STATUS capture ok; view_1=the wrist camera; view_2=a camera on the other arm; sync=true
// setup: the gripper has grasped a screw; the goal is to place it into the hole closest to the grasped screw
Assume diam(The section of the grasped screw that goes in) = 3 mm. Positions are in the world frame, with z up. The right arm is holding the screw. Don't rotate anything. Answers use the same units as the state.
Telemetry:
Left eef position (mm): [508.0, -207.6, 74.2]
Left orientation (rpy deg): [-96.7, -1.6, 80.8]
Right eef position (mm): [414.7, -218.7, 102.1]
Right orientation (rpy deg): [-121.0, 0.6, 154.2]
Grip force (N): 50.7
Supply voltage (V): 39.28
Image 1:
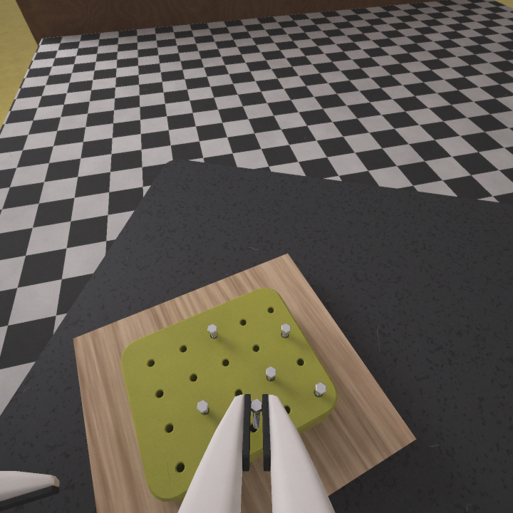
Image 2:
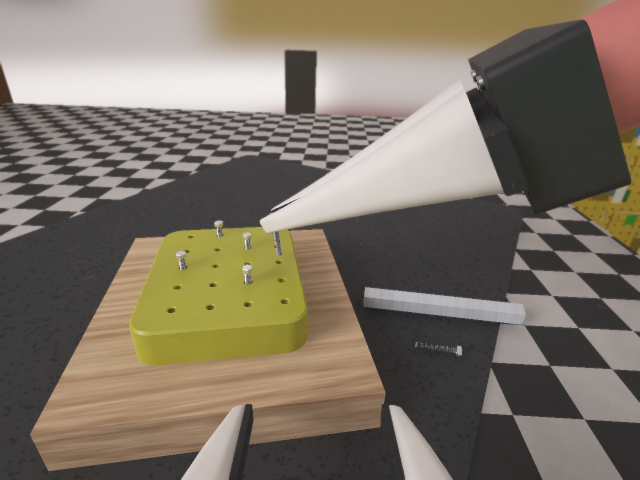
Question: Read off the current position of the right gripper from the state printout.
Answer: [414.7, -218.7, 102.1]

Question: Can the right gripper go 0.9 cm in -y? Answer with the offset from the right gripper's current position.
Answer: [0.0, -9.0, 0.0]
